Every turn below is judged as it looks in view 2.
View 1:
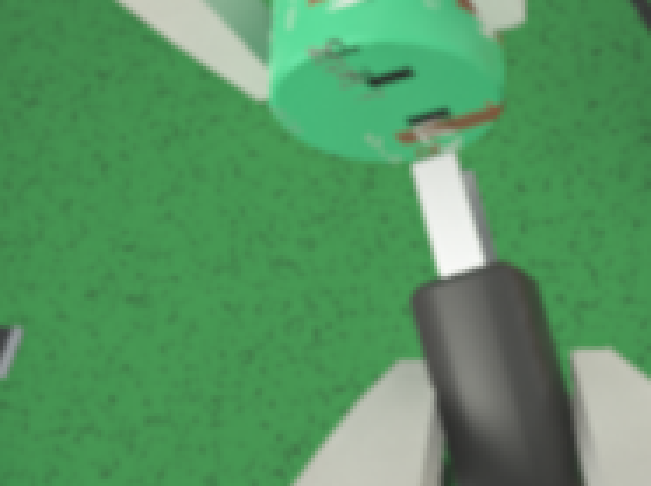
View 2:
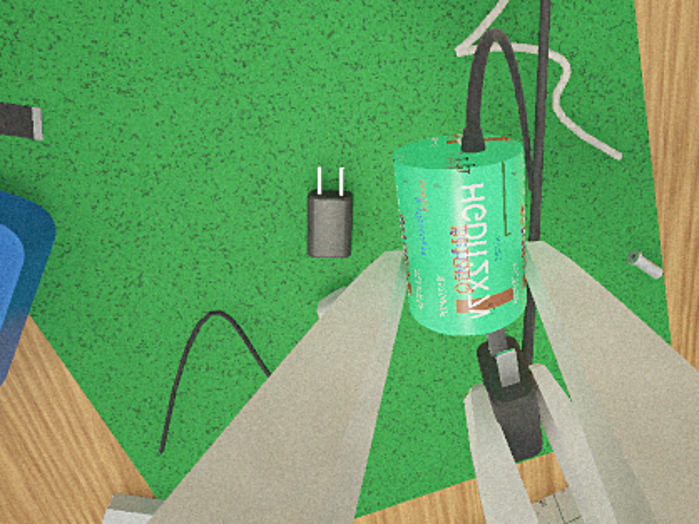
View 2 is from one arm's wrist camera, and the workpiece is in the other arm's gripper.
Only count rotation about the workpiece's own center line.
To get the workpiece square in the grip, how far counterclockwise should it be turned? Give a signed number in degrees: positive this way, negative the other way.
10
